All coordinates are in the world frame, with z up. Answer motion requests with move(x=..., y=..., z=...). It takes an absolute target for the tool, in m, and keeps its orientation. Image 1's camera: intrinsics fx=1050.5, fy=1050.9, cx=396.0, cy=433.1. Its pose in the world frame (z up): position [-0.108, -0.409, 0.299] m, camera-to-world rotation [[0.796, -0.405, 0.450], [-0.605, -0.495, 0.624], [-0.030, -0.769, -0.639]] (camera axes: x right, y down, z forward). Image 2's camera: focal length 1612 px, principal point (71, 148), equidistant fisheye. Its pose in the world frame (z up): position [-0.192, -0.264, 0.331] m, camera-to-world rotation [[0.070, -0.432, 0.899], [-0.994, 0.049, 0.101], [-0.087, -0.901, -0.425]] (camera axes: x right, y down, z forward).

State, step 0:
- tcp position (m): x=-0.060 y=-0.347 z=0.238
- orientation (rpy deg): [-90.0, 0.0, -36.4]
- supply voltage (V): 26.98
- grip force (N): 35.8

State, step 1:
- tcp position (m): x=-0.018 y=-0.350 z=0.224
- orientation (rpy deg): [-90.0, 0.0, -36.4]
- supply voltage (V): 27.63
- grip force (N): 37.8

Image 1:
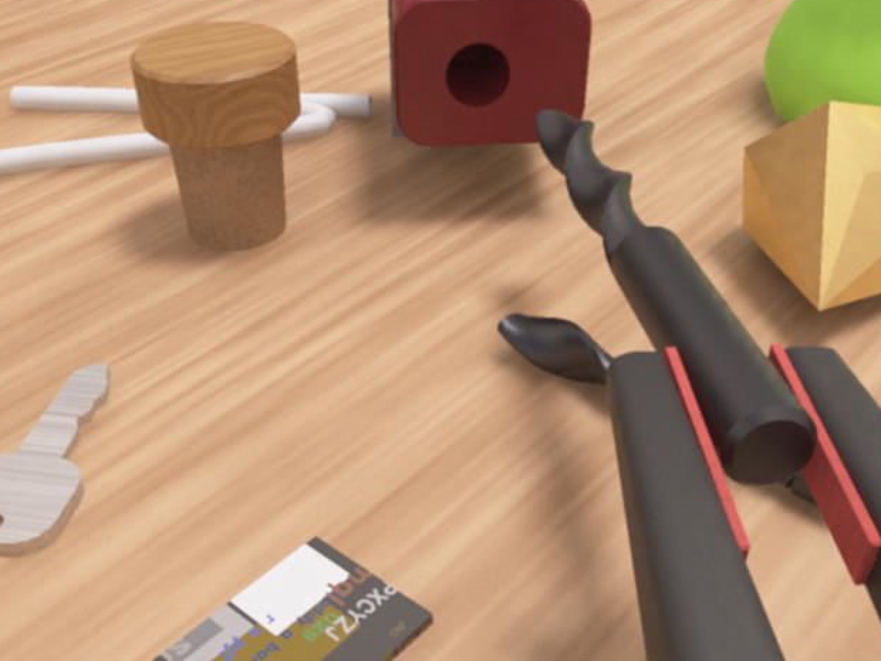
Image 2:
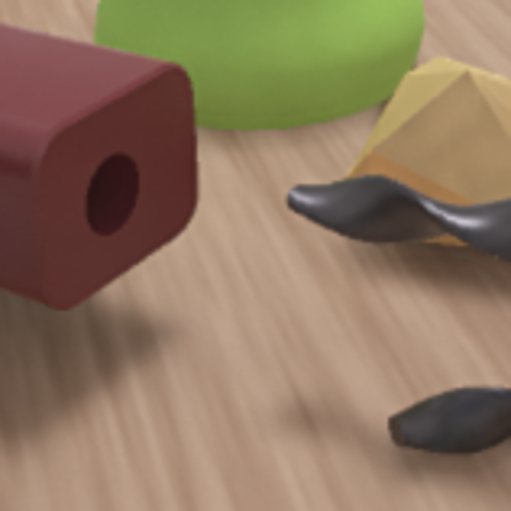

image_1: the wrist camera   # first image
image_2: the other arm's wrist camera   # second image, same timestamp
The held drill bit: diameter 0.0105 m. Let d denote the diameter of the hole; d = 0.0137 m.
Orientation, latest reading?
[-90.0, 0.0, -36.4]

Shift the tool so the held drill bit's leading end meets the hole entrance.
move(x=-0.013, y=-0.320, z=0.224)

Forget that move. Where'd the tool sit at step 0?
x=-0.060 y=-0.347 z=0.238
